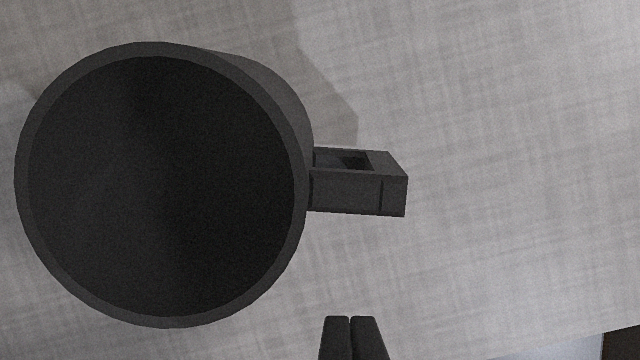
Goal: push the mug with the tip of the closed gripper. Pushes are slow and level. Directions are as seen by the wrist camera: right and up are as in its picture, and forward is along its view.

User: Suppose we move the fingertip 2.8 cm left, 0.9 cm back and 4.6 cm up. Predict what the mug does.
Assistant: It slides, and turns counterclockwise by about 20° (seen from above).

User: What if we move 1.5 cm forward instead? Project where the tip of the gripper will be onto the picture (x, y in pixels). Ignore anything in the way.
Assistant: (346, 335)

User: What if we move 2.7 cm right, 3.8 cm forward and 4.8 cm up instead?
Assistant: (416, 185)

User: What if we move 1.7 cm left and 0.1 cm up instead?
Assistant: (291, 347)
